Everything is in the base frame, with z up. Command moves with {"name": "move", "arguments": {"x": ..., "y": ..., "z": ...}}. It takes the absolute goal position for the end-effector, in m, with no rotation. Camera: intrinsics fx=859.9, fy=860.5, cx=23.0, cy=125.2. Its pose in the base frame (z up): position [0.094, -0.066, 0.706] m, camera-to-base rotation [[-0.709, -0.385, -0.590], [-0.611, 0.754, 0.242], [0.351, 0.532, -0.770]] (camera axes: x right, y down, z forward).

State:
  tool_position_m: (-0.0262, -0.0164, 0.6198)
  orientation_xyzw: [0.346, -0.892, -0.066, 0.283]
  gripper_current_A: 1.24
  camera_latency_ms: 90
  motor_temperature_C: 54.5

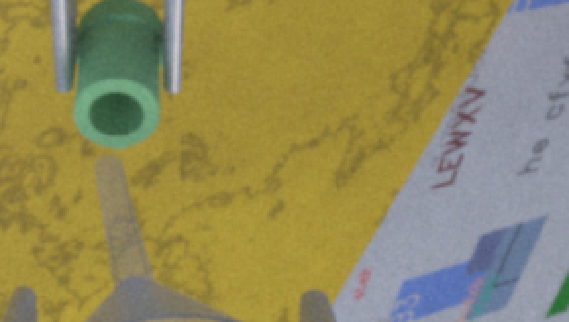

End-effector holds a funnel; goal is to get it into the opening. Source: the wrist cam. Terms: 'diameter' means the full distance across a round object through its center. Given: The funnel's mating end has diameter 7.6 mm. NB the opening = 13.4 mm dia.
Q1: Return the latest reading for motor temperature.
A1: 54.5 C

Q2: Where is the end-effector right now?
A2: (-0.0262, -0.0164, 0.6198)
